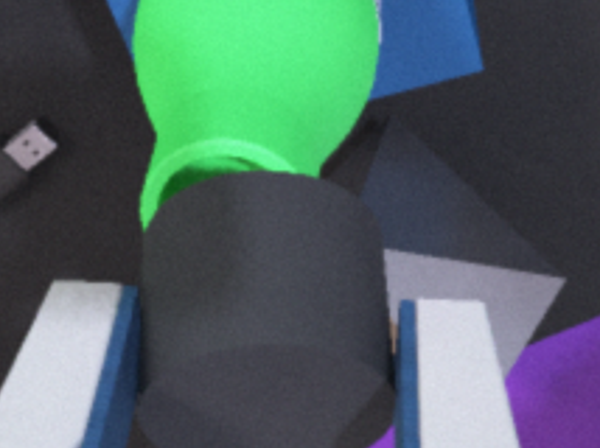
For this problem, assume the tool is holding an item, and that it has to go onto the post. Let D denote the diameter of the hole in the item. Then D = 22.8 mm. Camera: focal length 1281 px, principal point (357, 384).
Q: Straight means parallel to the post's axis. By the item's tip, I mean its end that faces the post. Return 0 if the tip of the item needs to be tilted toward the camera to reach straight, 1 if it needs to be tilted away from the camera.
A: 1
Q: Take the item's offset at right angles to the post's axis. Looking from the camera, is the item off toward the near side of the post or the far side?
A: Near side
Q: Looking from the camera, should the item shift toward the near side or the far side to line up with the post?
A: Far side
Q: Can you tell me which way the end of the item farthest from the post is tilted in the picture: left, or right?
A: Right
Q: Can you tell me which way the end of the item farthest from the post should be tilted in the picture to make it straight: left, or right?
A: Left
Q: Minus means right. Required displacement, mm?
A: 4.7 mm
